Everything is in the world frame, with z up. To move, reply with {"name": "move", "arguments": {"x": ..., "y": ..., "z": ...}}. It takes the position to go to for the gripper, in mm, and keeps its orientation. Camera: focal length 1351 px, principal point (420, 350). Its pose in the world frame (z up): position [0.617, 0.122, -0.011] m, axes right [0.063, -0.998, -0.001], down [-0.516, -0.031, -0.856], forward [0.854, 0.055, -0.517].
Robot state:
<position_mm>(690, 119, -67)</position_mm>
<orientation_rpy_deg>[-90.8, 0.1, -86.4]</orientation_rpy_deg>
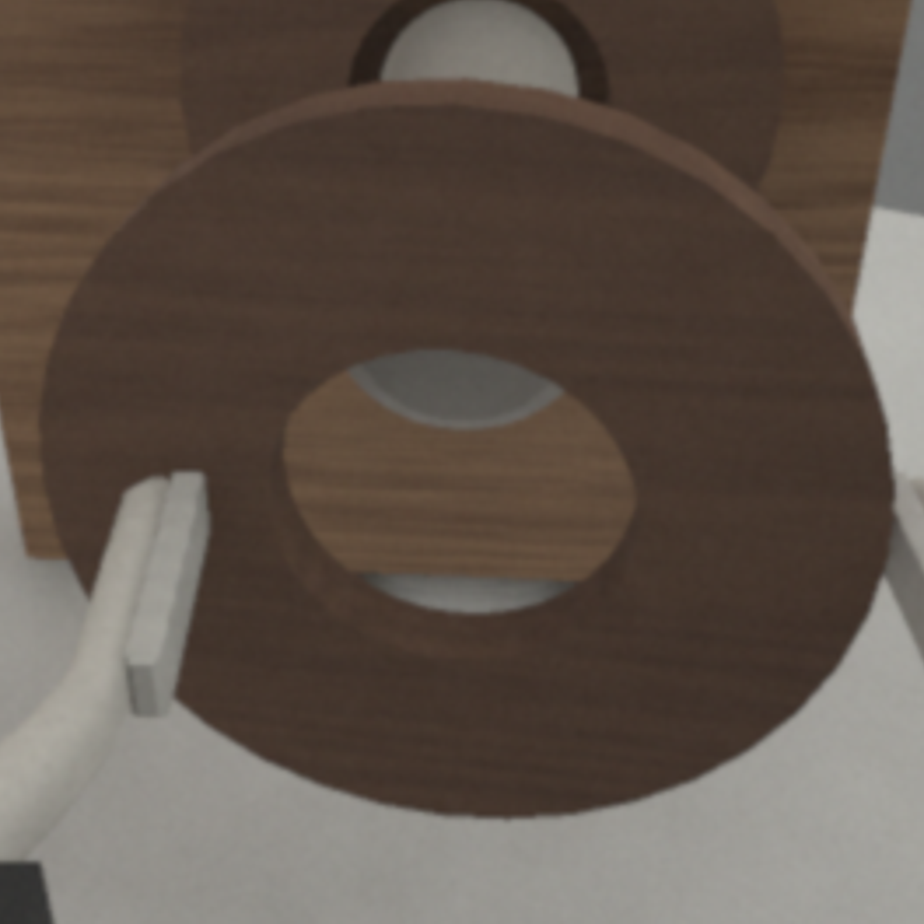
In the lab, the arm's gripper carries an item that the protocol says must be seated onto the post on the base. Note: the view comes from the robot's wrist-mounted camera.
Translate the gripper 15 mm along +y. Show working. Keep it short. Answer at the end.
Now at (690, 119, -67)
Move by (0, 15, 0)
x: 690 + 0 = 690
y: 119 + 15 = 134
z: -67 + 0 = -67
Answer: {"name": "move", "arguments": {"x": 690, "y": 134, "z": -67}}
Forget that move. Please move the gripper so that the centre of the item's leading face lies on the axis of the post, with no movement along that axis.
{"name": "move", "arguments": {"x": 690, "y": 119, "z": -57}}
